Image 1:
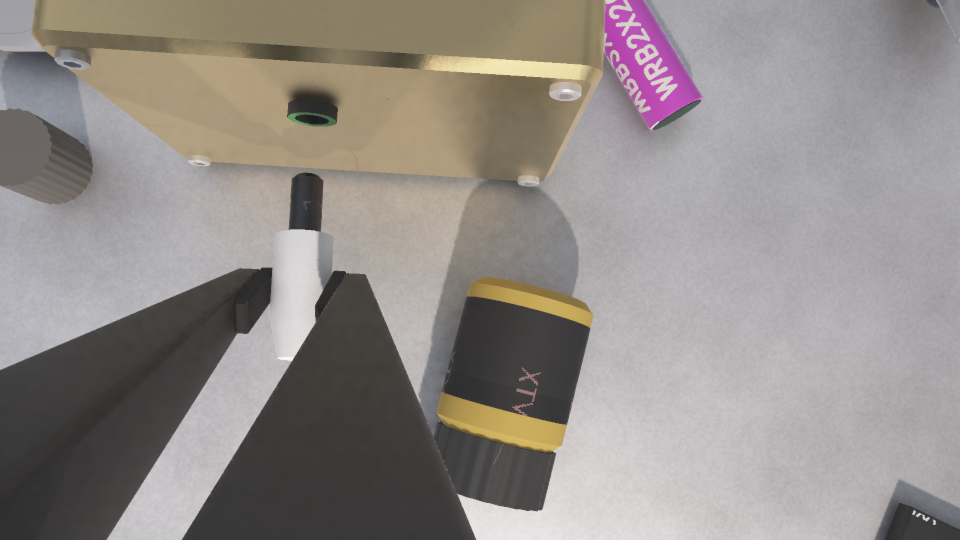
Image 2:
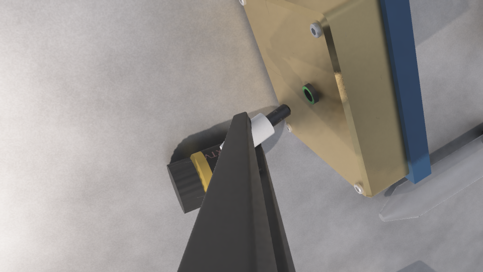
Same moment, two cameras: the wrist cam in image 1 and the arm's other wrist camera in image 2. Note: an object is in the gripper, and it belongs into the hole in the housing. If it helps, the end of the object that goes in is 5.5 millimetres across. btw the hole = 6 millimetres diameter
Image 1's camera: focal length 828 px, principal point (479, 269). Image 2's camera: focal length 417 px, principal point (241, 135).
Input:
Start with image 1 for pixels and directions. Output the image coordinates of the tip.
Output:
(307, 176)
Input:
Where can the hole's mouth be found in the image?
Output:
(312, 119)
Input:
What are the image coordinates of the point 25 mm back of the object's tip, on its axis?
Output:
(300, 317)
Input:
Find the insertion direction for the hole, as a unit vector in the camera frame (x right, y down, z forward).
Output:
[0.06, -0.99, 0.11]
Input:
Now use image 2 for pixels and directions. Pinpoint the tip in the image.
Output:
(288, 108)
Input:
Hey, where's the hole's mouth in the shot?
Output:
(308, 95)
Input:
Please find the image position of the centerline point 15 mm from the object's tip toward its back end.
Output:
(258, 128)
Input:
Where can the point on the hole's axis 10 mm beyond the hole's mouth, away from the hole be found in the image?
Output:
(287, 106)
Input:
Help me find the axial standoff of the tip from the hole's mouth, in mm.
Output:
10.4 mm
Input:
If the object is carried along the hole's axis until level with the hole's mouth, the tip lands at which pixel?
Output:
(309, 96)
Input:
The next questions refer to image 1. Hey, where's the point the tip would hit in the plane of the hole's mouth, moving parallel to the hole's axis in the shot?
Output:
(312, 118)
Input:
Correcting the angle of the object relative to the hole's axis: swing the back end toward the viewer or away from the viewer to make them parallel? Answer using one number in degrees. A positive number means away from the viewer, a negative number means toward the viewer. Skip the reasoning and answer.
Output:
6
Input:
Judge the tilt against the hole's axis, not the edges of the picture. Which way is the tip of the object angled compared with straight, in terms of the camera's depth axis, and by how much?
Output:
Away from the camera, 6°
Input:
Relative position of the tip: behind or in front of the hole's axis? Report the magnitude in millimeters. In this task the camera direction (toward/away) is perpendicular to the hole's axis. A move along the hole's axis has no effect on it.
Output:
In front, 0.7 mm
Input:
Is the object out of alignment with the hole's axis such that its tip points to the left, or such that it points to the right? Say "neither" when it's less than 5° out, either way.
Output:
neither
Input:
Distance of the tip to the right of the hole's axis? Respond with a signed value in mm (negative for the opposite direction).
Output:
0.1
